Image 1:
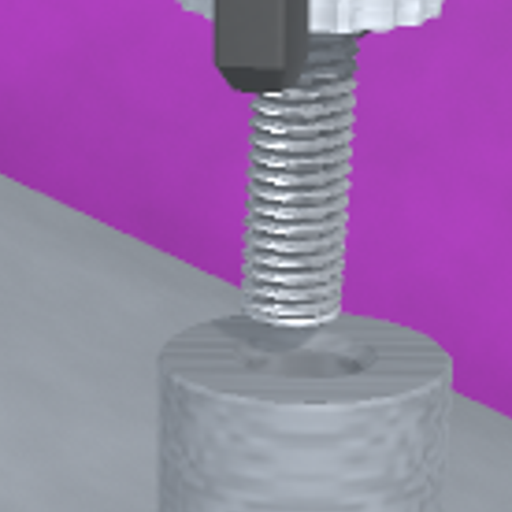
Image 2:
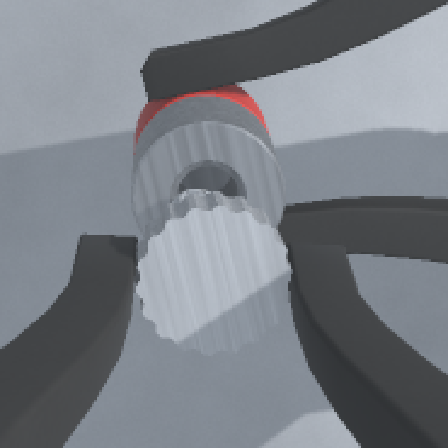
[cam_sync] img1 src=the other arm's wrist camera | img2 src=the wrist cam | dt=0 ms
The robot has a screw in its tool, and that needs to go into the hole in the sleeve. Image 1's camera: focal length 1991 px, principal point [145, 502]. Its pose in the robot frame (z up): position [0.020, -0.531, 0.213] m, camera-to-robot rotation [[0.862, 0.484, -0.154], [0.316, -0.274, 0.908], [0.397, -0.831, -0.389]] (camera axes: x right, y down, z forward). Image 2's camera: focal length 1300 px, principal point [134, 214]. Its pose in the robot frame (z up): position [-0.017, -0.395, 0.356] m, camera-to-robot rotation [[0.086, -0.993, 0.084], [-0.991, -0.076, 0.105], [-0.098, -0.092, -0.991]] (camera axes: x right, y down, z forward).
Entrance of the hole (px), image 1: [304, 354]
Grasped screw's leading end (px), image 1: [290, 310]
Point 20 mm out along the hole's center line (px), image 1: [313, 94]
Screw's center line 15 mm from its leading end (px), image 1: [301, 120]
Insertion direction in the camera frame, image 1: [0.00, 0.92, 0.39]
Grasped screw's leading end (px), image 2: [195, 213]
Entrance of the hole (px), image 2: [208, 197]
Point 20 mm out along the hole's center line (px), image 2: [214, 241]
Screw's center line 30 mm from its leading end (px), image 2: [213, 279]
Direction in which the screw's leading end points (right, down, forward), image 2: [-0.03, -0.27, 0.96]
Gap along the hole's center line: 2.8 mm
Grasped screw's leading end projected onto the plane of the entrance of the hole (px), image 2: [195, 208]
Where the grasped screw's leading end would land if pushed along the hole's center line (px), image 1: [289, 344]
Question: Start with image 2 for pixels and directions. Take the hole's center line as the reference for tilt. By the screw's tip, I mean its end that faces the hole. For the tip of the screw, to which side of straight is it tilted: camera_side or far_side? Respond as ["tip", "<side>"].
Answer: ["tip", "far_side"]
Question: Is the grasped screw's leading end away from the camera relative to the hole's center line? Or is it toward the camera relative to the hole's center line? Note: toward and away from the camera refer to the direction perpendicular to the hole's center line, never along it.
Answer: Away
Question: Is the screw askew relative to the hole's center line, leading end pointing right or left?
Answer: Left
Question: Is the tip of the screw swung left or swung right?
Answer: It's swung left.
